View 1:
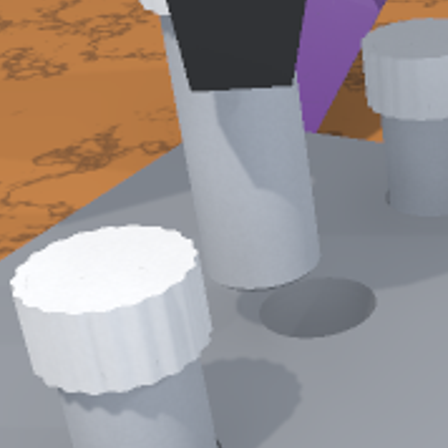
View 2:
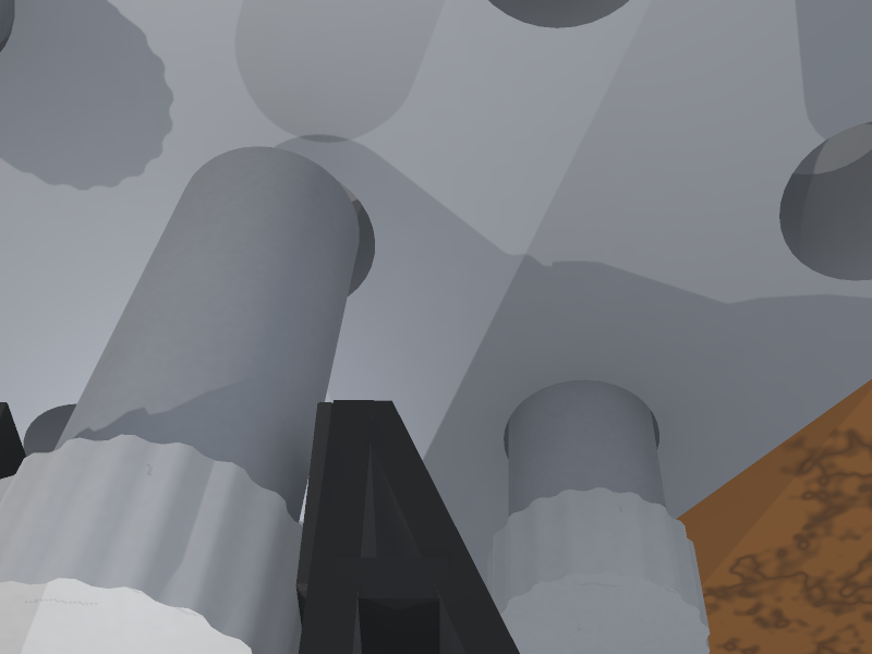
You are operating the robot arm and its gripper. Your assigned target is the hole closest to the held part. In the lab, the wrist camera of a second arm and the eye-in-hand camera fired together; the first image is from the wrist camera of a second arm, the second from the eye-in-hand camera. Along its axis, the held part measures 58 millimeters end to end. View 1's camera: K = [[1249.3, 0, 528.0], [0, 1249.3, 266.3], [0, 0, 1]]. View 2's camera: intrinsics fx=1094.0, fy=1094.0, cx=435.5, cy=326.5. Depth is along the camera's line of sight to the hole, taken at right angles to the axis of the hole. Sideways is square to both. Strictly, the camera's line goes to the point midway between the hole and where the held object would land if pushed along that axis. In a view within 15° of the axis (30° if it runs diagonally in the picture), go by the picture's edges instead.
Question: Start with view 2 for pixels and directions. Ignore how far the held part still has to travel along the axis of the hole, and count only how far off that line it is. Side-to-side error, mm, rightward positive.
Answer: -2.4 mm
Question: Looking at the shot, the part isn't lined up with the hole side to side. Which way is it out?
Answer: Left
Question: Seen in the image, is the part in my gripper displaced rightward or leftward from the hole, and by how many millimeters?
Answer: Leftward, 2.4 mm
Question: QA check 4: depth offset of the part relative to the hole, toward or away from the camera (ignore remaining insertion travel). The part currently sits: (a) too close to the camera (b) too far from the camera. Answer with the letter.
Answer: a
